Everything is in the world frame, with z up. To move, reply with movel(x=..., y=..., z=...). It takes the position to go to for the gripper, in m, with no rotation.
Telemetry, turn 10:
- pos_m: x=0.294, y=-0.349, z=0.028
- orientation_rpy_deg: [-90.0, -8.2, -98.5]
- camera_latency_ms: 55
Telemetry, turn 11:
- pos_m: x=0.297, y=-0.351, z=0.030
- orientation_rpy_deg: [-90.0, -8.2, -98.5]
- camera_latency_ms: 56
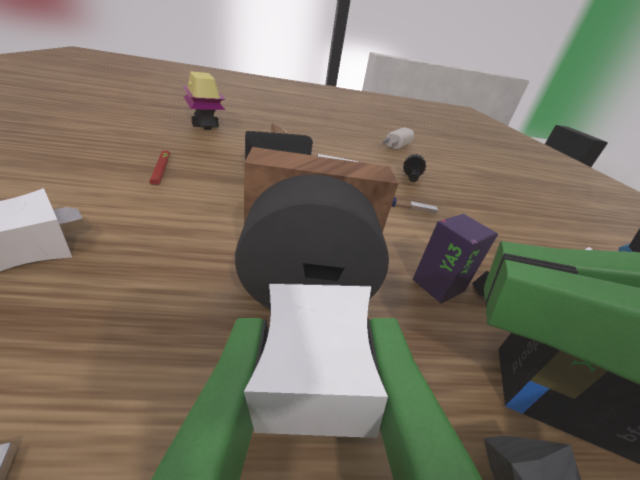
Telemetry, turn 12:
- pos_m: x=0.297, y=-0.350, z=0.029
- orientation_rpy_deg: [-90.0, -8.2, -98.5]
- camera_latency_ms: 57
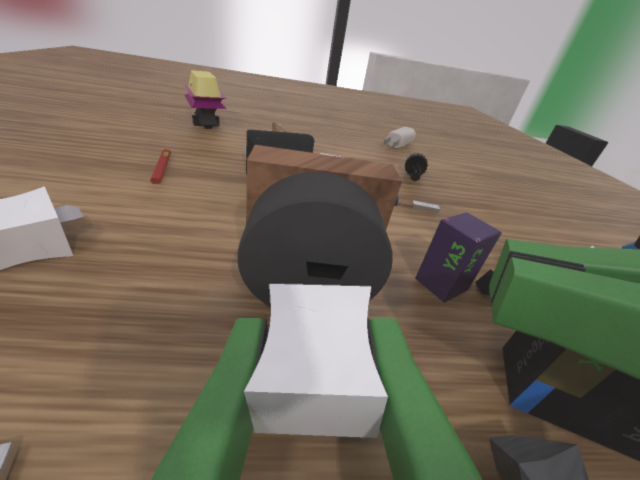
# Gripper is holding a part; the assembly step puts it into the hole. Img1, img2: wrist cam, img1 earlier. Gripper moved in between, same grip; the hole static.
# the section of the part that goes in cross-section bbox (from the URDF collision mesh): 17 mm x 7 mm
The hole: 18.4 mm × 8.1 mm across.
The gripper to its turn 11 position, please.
movel(x=0.297, y=-0.351, z=0.030)
